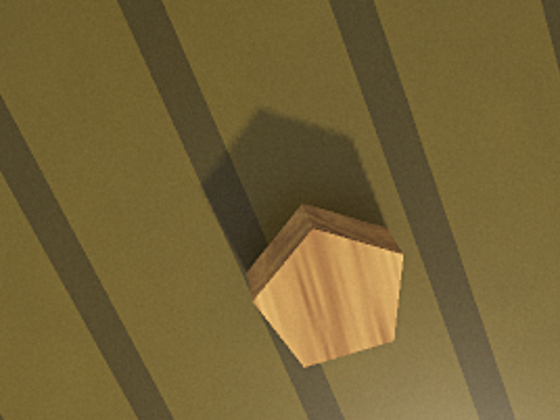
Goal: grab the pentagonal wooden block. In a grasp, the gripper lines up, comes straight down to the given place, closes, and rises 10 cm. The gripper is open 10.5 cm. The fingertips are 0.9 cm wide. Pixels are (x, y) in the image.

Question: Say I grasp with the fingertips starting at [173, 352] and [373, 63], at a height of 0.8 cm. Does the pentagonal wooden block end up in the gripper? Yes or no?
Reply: No
